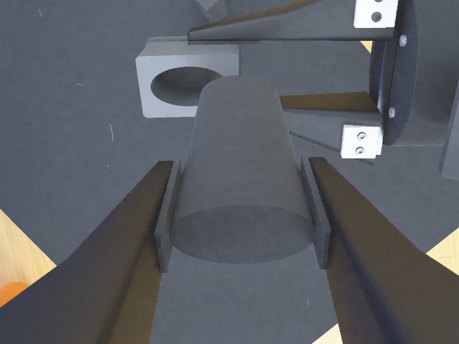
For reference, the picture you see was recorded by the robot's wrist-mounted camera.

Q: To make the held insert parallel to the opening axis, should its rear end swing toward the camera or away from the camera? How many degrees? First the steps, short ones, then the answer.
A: If it were straight, the held insert would be seen about 18° from end-on
It's seen about 18° from end-on
Its rear end leans 18 - 18 = 0°
So: 0 deg
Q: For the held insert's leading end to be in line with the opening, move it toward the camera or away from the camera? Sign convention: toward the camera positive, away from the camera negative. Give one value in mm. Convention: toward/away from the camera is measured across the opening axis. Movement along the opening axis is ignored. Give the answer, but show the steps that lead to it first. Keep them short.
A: Leading end at (239, 94), opening at (189, 86)
Gap along the axis ≈ 11.5 mm
Pushed straight in, it lands at (238, 86)
Its miss has a component of 8.6 px toward the camera
Scale that way ≈ 2.11 px/mm
Offset = 8.6 / 2.11 = 4.1 mm
So: -4.1
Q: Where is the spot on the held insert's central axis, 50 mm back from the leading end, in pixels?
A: (240, 141)
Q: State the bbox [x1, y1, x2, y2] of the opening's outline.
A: [150, 66, 227, 106]
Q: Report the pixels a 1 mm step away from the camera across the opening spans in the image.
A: 2.1
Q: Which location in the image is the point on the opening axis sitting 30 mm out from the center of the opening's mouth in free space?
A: (182, 109)
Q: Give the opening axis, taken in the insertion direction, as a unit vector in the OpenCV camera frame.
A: [0.00, -0.49, 0.87]
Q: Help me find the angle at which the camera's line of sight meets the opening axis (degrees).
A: 18 deg
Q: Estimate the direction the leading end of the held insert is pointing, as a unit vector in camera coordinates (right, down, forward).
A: [0.00, -0.49, 0.87]
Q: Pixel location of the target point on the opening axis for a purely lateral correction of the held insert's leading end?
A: (186, 94)
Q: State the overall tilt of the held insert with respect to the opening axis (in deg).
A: 0 deg
